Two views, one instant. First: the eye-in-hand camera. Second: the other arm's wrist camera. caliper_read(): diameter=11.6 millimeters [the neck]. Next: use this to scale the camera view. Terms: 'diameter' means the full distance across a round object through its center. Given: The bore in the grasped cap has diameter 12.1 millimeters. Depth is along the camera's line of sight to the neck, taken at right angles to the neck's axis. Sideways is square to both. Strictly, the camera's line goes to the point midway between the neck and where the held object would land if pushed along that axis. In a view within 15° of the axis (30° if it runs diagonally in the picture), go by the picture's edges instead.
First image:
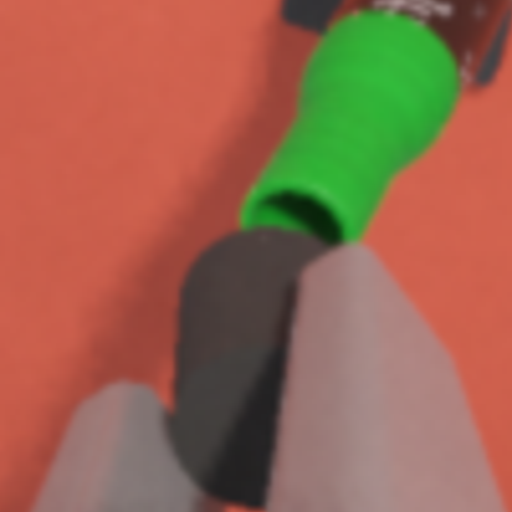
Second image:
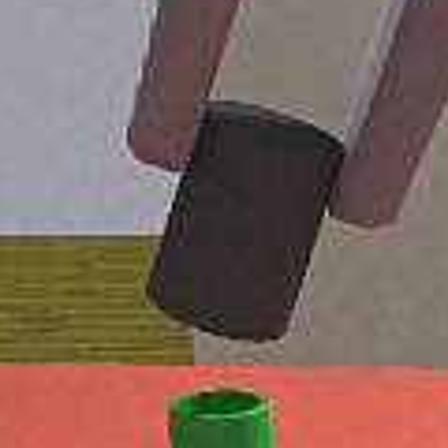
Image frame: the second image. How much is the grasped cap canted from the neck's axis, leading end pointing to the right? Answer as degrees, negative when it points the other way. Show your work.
Leading end at (215, 312)
20 mm back along its center line: (269, 144)
If it were straight, that would be at (206, 134)
The difference has a component of 61.7 px to the right
At about 9.23 px/mm, that's 61.7 / 9.23 = 6.7 mm
Its rear end leans asin(6.7 / 20) = 20° that way, so its leading end points to the left
Answer: -20
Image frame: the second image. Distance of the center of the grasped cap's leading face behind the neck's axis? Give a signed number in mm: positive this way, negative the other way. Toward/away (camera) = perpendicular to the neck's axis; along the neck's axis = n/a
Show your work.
The second image: leading end at (215, 312), neck at (218, 402)
The first image: leading end at (267, 303), neck at (296, 233)
Let g be the gap along the axis, d the offset away from the second image's camera, and s the offset to the right in the second image
s ≈ 0.1 mm
In the second image it looks 10.0 mm out along the axis: 0.96 g + 0.28 d = 10.0
In the first image it looks 0.9 mm across the axis (right is positive): -0.86 d + 0.51 s = 0.9
Solving: g = 10.7 mm, d = -1.0 mm
Answer: -1.0
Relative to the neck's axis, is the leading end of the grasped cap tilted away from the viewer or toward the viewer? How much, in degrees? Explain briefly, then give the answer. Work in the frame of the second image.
If it were straight, the grasped cap would be seen about 76° from end-on
It's seen about 72° from end-on
Its rear end leans 76 - 72 = 4° toward the viewer, so its leading end points away from the viewer
Answer: away, 4 degrees
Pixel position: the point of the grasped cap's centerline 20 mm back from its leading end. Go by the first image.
(268, 418)
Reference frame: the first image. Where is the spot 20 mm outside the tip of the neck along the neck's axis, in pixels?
(226, 354)
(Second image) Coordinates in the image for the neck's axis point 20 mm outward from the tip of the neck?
(210, 228)
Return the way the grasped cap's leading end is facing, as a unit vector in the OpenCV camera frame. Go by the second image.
[-0.31, 0.91, 0.28]
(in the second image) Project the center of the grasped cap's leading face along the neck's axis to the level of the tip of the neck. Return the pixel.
(220, 405)
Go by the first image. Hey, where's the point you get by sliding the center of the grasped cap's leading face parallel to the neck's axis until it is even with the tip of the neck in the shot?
(303, 240)
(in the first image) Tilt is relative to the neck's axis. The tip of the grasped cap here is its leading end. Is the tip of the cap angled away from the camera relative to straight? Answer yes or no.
yes
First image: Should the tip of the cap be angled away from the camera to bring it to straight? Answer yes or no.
no
